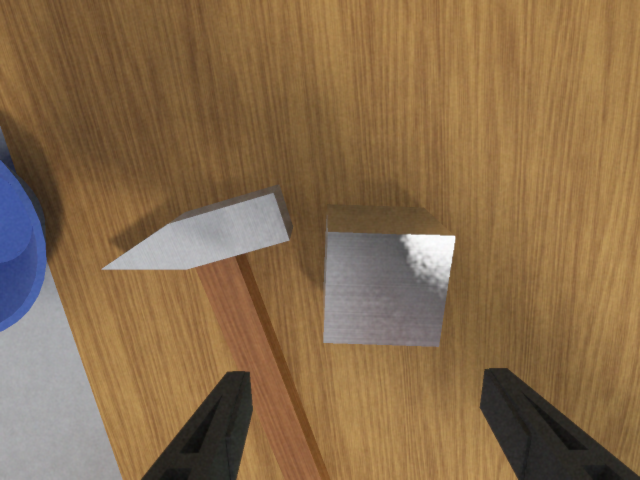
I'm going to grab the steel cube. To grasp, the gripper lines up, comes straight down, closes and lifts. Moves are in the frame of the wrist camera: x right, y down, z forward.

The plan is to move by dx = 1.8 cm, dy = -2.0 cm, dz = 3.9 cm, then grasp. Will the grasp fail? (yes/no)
yes
